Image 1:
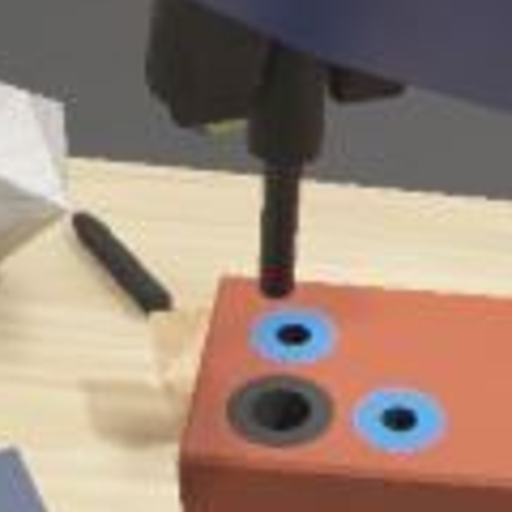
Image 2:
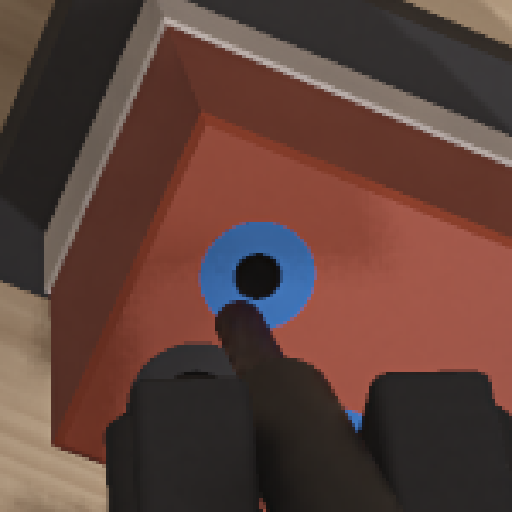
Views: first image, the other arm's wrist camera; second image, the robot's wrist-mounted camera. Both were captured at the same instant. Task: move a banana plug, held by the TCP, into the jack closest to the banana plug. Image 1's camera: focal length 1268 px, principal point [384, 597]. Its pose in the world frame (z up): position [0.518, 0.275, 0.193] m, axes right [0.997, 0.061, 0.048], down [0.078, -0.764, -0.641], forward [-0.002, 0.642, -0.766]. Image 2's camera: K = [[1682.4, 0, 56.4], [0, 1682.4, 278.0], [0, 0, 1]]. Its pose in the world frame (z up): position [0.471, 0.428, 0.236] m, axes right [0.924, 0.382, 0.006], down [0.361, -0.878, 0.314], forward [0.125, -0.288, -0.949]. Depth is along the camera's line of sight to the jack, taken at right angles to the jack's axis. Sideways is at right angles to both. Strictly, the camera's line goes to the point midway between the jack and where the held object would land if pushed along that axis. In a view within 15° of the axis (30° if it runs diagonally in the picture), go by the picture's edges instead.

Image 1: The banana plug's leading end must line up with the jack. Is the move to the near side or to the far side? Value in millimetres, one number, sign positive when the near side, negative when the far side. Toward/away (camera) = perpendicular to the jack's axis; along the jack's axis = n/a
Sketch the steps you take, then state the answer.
Image 1: leading end at [275, 293], jack at [293, 335]
Image 2: leading end at [237, 320], jack at [257, 276]
Let g be the gap along the axis, d the offset away from image 1's camera, and s the offset to the right in image 1
s ≈ -2.0 mm
In image 1 it looks 4.6 mm out along the axis: 0.78 g + 0.62 d + 0.01 s = 4.6
In image 2 it looks 2.8 mm out along the axis: 0.33 g - 0.75 d + 0.57 s = 2.8
Solving: g = 7.5 mm, d = -2.0 mm
Answer: -2.0

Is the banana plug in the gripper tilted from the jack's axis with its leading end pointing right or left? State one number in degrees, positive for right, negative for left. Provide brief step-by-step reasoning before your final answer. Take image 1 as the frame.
Leading end at [275, 293]
20 mm back along its center line: [285, 127]
If it were straight, that would be at [271, 127]
The difference has a component of 13.5 px right
At about 10.06 px/mm, that's 13.5 / 10.06 = 1.3 mm
Its tail end leans asin(1.3 / 20) = 4° that way, so its leading end points left
Answer: -4

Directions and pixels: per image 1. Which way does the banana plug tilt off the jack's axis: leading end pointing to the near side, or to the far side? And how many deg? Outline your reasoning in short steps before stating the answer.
Leading end at [275, 293]
20 mm back along its center line: [285, 127]
If it were straight, that would be at [271, 127]
The difference has a component of 0.8 px to the far side
At about 5.33 px/mm, that's 0.8 / 5.33 = 0.2 mm
Its tail end leans asin(0.2 / 20) = 1° that way, so its leading end points to the near side
Answer: 1° to the near side
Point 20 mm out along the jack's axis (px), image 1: [292, 183]
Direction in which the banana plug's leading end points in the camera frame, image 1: [-0.11, 0.65, 0.75]
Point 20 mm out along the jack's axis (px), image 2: [289, 359]
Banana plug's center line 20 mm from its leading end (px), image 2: [286, 418]
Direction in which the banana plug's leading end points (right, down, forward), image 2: [-0.07, -0.32, 0.94]
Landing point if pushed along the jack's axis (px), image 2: [228, 291]
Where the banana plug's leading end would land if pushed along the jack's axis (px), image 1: [276, 345]

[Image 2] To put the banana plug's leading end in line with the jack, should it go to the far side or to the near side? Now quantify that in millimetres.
0.4 mm to the near side

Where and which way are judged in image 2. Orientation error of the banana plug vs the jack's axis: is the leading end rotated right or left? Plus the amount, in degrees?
3° left

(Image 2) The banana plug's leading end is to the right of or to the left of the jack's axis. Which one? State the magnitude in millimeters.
2.8 mm left
